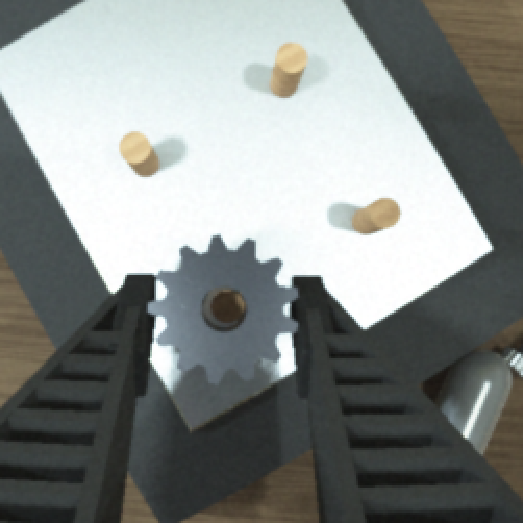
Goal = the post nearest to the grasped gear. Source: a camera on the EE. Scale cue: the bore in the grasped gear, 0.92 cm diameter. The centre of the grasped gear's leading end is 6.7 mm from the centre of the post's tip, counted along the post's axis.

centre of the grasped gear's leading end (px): (224, 306)
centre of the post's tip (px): (227, 306)
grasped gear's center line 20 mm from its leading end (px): (223, 309)
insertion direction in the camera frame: [0.01, 0.09, 1.00]
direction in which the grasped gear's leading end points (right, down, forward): [0.01, 0.09, 1.00]
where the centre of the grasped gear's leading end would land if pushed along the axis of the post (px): (224, 305)
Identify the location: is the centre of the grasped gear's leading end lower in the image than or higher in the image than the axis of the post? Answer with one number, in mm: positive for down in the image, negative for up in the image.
-0.2
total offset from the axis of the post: 0.7 mm
